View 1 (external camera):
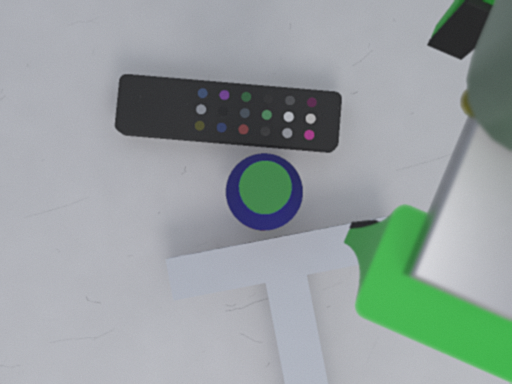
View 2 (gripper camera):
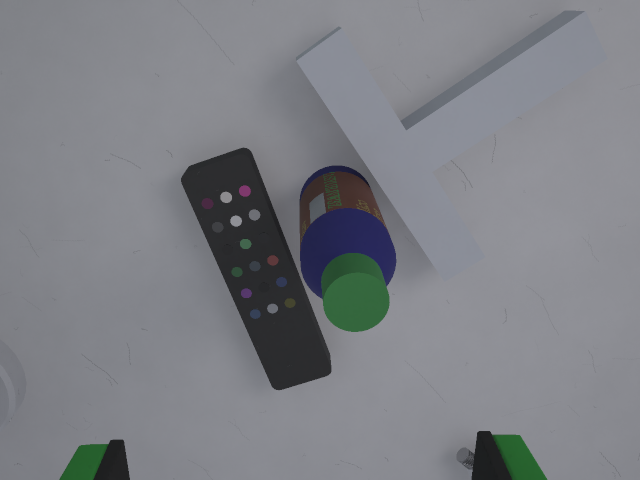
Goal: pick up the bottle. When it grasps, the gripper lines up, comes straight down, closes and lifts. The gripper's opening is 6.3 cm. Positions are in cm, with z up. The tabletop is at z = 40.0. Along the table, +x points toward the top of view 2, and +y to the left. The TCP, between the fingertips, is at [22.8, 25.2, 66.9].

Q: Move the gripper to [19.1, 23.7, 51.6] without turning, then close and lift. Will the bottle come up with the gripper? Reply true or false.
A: true

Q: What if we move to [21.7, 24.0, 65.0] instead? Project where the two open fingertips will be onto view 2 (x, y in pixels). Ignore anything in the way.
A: [215, 438] and [498, 432]

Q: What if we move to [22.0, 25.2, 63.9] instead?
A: [167, 395] and [434, 390]

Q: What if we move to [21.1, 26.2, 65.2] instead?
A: [112, 471] and [399, 464]
